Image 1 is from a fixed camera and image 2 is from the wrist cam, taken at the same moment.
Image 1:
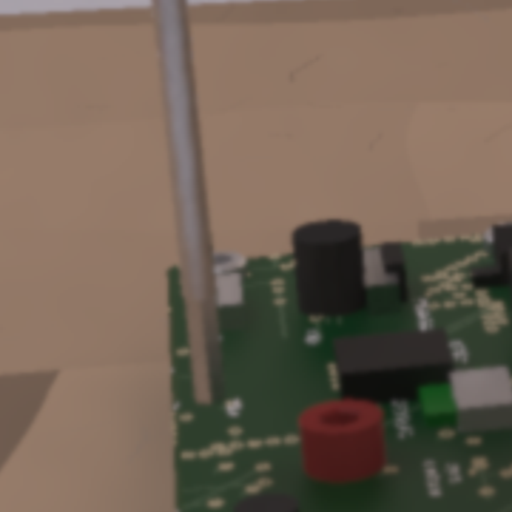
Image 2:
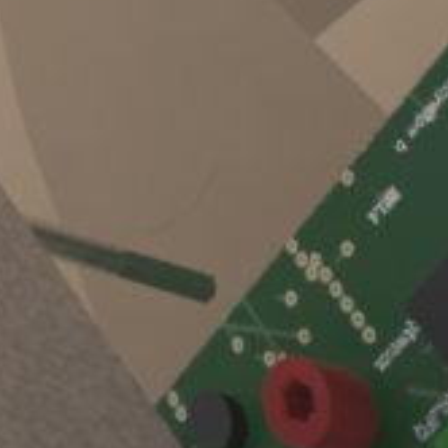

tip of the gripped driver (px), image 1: (210, 398)
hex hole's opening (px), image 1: (340, 416)
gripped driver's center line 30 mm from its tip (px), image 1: (177, 76)
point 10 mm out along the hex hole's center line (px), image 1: (331, 312)
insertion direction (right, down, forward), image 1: [0.08, 0.94, 0.34]
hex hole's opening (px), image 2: (296, 401)
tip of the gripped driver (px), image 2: (206, 287)
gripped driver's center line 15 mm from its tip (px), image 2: (68, 245)
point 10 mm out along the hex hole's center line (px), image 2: (198, 372)
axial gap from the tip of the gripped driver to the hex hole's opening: 0.3 cm
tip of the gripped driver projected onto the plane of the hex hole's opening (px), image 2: (232, 295)
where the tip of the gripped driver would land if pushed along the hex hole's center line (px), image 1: (214, 428)

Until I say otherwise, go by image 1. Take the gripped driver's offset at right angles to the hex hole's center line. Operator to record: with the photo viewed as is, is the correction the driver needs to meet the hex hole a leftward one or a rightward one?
Rightward

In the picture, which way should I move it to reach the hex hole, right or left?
right

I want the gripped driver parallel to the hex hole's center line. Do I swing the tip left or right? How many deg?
0°

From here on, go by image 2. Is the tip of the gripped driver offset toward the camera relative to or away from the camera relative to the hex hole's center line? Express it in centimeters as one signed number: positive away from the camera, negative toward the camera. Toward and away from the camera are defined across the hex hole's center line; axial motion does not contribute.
+0.9

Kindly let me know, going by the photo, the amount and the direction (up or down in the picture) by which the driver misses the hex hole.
Up, 7 mm

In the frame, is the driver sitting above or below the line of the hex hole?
Above
